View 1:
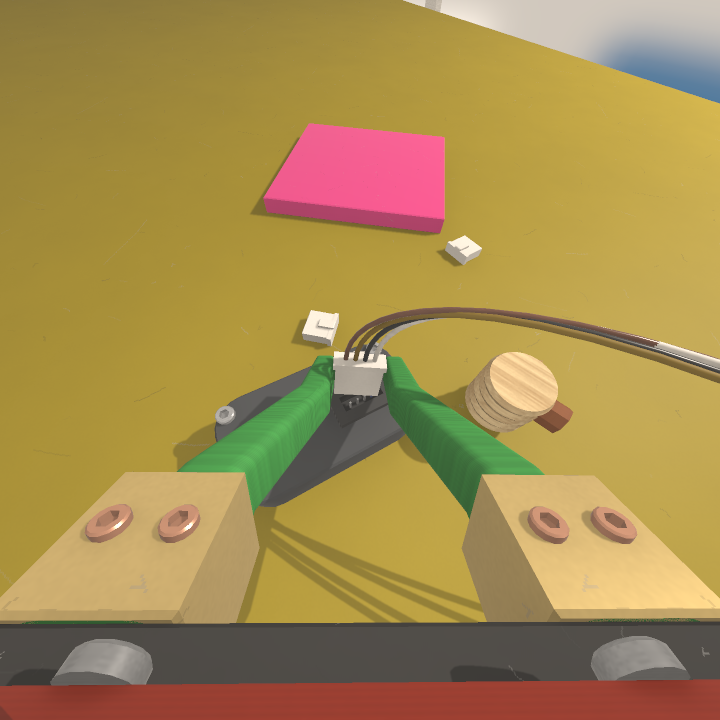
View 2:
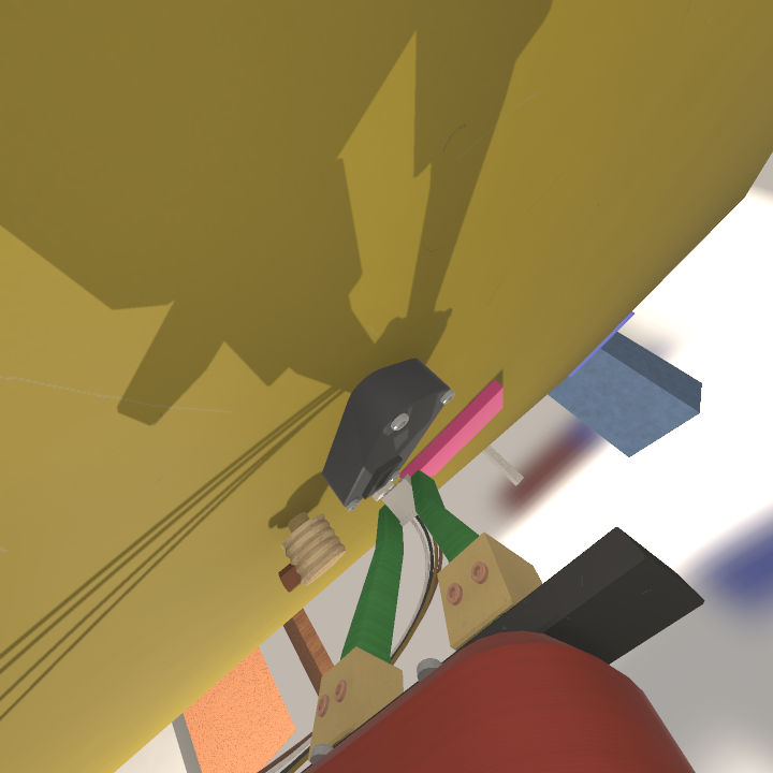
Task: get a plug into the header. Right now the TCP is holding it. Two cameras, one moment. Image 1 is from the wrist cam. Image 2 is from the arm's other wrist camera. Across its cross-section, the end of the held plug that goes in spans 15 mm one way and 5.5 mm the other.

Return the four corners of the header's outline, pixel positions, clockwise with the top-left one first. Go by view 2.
[384, 474], [393, 468], [382, 485], [373, 491]
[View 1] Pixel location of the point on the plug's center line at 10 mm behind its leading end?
[358, 370]
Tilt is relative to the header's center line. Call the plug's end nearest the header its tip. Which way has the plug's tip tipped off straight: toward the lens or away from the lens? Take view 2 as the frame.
Toward the lens, by 14°.
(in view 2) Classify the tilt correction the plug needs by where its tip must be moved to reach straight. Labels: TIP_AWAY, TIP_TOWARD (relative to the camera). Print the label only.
TIP_AWAY
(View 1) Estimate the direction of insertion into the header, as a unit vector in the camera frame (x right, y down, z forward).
[-0.03, 0.51, 0.86]
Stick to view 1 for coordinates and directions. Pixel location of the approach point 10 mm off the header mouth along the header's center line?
[362, 383]
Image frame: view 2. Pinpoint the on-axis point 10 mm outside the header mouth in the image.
[398, 498]
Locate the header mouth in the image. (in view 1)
[361, 395]
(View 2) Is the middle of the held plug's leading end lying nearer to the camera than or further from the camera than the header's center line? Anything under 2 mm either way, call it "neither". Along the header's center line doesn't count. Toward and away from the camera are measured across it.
neither
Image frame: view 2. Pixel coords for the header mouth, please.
[383, 480]
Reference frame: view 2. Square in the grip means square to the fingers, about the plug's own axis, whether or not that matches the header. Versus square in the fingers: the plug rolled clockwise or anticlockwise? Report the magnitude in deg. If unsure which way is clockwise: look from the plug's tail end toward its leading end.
1° anticlockwise
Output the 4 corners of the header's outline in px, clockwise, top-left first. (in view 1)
[338, 397], [375, 380], [383, 393], [346, 411]
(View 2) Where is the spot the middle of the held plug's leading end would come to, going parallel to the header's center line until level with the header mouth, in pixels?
[386, 476]
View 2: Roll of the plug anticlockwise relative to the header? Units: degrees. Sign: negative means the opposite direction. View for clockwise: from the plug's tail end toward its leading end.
-28
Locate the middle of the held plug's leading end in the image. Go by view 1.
[355, 389]
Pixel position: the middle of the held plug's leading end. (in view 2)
[394, 486]
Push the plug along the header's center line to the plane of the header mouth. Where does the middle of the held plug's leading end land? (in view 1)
[355, 395]
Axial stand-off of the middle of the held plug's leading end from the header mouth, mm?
5.3 mm
